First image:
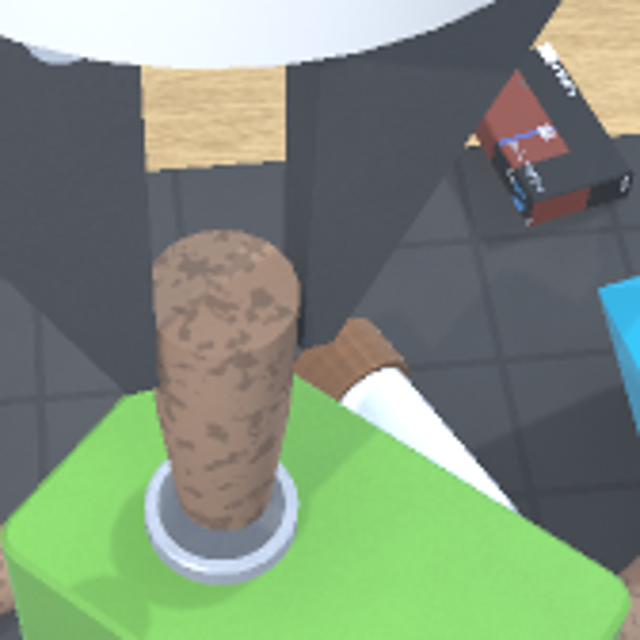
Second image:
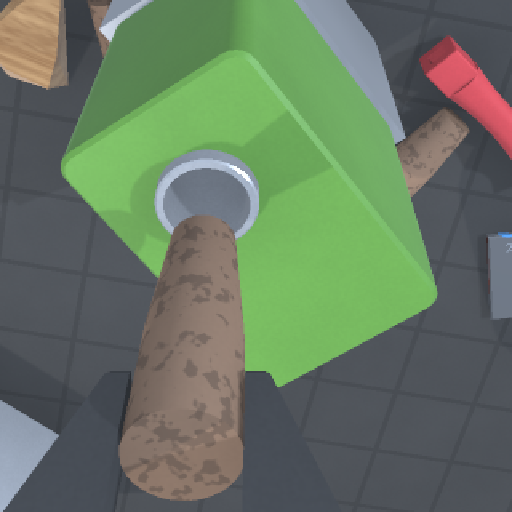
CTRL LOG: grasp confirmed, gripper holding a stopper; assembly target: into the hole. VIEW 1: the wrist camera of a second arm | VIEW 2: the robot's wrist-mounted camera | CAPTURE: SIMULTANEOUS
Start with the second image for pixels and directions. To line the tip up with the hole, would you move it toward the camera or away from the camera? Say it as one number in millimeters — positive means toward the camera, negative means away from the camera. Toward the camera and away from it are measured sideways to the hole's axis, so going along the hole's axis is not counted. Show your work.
The second image: tip at (203, 241), hole at (206, 205)
The first image: tip at (224, 489), hole at (221, 502)
Let g be the gap along the axis, d the offset away from the second image's camera, and s the offset to the right in the second image
s ≈ 0.1 mm
In the second image it looks 6.2 mm out along the axis: 0.61 g + 0.79 d = 6.2
In the first image it looks 1.6 mm out along the axis: 0.5 g - 0.85 d + 0.15 s = 1.6
Solving: g = 7.1 mm, d = 2.3 mm
Final answer: 2.3
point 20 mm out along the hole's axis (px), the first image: (219, 417)
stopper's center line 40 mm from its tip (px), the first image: (221, 293)
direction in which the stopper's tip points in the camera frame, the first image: [0.00, 0.59, 0.81]
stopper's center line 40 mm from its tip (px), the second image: (182, 453)
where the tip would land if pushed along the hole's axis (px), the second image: (206, 215)
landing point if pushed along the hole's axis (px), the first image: (225, 518)
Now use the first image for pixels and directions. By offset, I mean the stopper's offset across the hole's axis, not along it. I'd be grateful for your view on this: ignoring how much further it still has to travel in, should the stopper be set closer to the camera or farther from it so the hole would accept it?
farther
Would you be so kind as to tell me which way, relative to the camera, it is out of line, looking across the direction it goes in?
Toward the camera
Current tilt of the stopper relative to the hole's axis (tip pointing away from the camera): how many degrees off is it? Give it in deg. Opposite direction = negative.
0
